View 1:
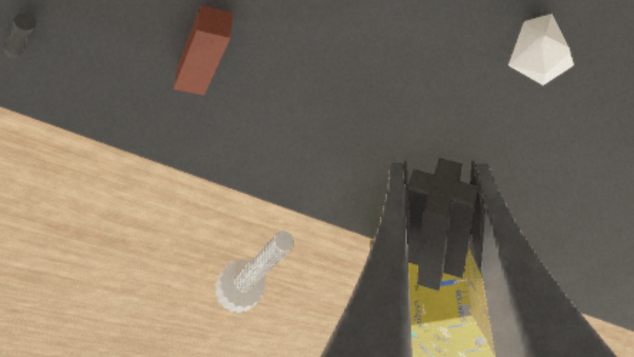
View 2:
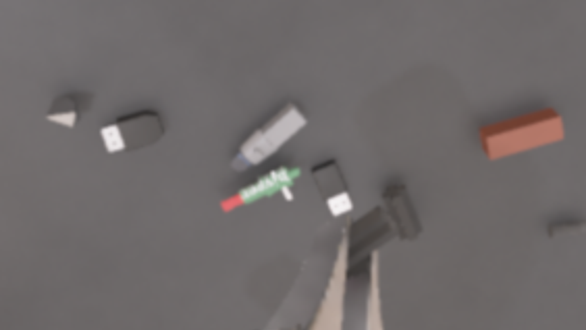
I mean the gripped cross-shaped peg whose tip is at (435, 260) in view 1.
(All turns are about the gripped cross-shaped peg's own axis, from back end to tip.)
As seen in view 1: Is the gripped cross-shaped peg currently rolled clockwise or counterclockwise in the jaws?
Clockwise
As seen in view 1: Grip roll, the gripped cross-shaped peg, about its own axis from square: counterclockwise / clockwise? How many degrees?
Clockwise, 17.0°
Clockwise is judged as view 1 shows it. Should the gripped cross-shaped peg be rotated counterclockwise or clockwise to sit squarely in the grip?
Counterclockwise
